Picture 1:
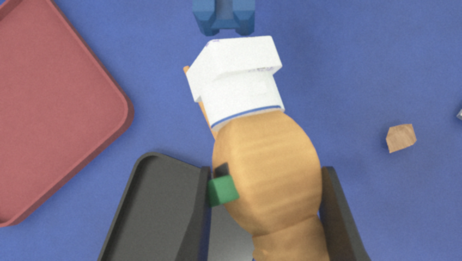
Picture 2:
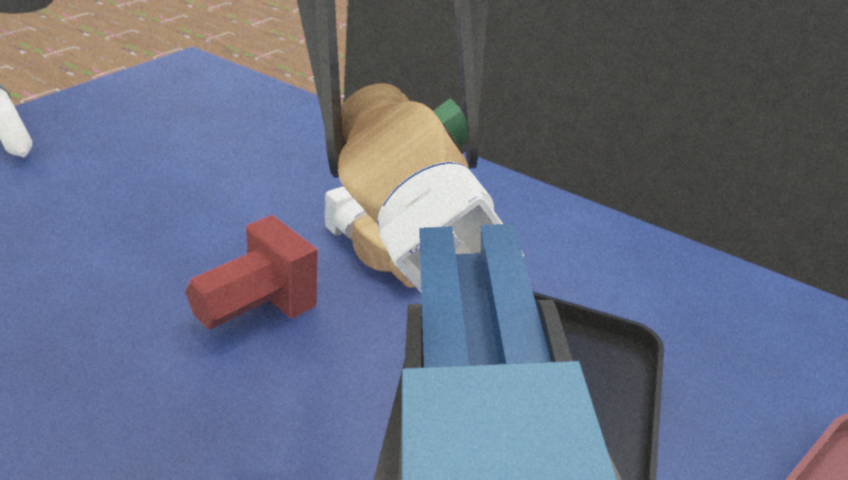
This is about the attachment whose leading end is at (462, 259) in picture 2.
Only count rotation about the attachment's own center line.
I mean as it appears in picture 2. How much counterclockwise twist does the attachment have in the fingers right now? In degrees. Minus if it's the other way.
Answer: 28

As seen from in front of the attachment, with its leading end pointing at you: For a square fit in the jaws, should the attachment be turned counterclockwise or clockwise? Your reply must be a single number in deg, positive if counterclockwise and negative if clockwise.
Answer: -28

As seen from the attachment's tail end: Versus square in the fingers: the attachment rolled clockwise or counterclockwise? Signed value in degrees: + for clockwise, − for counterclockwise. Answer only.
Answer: 28
